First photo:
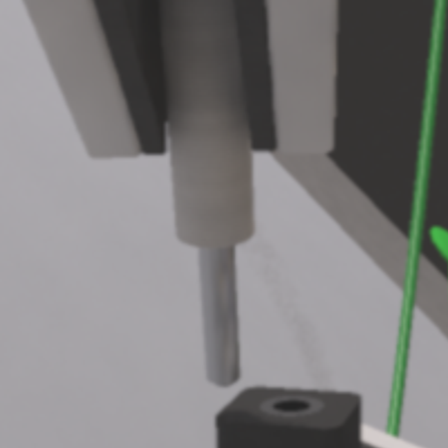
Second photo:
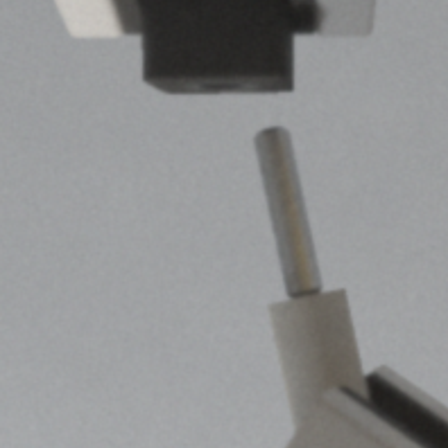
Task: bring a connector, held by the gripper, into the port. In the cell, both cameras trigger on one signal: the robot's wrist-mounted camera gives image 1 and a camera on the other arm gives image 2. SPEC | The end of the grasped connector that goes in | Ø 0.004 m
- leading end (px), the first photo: (223, 381)
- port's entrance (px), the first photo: (291, 406)
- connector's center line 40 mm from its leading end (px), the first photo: (203, 12)
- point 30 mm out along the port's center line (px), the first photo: (286, 140)
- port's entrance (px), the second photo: (221, 85)
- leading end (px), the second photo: (269, 129)
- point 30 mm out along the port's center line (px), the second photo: (225, 383)
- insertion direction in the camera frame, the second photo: [-0.01, -0.99, -0.12]
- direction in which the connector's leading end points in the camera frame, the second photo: [-0.21, -0.98, -0.03]
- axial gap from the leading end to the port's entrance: 3.9 mm
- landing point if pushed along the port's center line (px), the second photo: (269, 92)
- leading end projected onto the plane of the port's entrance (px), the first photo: (224, 413)
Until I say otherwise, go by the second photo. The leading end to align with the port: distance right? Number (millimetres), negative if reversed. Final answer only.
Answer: -4.9
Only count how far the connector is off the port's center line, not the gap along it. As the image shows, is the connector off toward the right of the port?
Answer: Yes
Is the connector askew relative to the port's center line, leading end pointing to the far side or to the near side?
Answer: far side
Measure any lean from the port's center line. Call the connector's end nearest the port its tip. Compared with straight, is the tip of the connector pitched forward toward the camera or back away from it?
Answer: The tip is pitched back away from the camera.
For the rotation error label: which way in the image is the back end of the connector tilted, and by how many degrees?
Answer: Right, 11.5°
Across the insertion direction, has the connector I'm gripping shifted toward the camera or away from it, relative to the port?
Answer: It has shifted away from the camera.
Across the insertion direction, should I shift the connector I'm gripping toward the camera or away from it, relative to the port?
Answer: I should shift it toward the camera.
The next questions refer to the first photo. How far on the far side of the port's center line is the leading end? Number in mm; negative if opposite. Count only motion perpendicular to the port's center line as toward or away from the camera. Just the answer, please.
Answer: -1.8
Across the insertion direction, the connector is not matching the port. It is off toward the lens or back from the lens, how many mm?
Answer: Toward the lens, 1.8 mm.
